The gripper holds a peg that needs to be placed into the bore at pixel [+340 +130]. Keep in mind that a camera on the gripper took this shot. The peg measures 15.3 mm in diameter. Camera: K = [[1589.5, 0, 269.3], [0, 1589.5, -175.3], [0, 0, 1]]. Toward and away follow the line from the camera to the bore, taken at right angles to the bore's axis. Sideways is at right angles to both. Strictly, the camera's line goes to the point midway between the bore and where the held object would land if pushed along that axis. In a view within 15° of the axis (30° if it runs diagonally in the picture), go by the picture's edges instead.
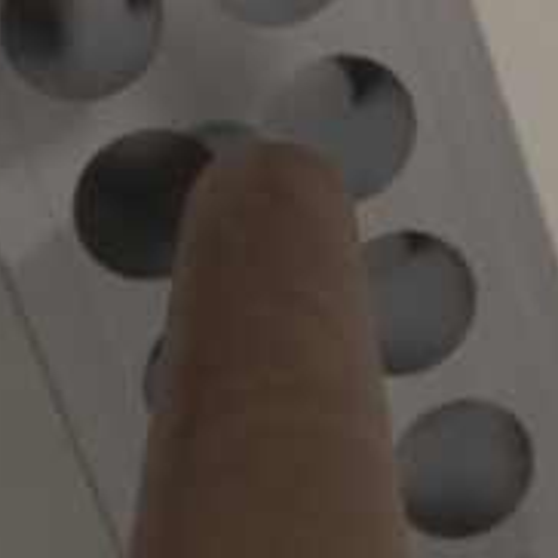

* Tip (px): (269, 226)
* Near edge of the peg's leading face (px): (231, 149)
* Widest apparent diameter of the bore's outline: 158 px
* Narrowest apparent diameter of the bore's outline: 147 px
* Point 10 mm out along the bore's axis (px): (361, 166)
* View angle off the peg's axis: 19.7 degrees
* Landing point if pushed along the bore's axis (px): (240, 153)
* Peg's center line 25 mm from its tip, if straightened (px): (324, 362)

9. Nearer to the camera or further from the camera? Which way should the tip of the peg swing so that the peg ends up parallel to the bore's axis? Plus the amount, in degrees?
6.4 degrees nearer

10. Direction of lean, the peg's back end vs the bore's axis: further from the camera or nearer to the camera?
Nearer
